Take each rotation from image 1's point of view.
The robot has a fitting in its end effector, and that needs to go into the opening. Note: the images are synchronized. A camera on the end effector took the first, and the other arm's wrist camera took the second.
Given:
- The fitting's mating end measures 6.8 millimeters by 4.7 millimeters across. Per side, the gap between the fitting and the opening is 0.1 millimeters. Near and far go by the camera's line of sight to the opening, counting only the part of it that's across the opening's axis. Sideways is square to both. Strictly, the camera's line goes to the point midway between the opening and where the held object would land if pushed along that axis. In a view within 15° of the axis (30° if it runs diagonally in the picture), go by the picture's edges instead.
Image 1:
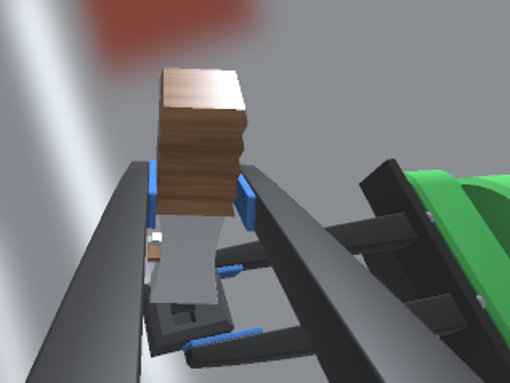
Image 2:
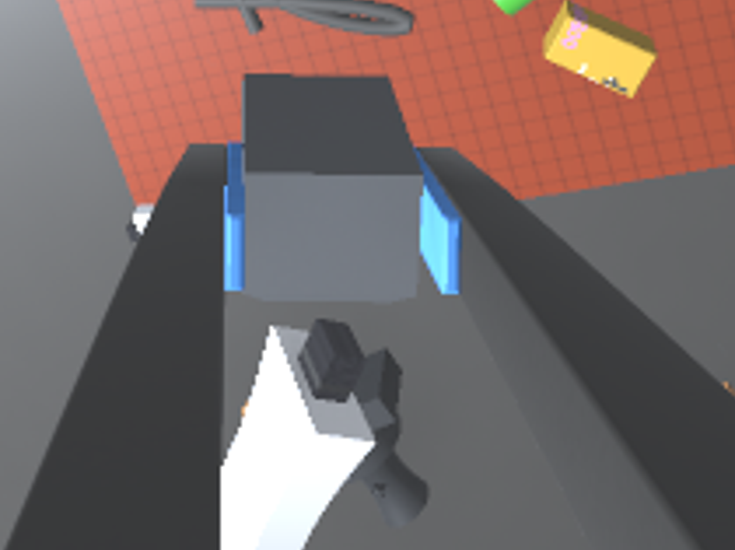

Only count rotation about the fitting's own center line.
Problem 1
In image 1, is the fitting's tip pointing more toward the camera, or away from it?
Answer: away

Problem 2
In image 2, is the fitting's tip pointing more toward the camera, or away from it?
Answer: toward

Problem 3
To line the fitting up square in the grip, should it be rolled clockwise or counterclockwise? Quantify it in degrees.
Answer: 0.0°
